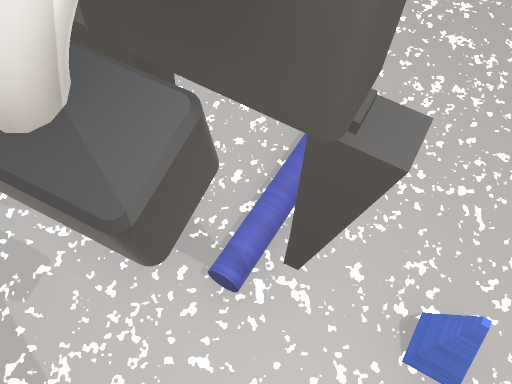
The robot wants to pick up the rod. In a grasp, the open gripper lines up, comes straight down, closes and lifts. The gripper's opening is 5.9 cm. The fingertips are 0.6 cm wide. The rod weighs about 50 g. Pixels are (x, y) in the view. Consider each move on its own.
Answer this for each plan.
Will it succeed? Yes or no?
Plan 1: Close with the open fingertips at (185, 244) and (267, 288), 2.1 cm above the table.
No
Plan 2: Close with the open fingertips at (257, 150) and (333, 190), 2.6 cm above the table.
No
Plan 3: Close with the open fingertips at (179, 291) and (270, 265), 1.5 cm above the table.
No
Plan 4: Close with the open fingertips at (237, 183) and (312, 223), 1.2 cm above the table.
Yes
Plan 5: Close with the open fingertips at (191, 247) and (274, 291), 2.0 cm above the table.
No
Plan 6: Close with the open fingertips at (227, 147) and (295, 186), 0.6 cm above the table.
No
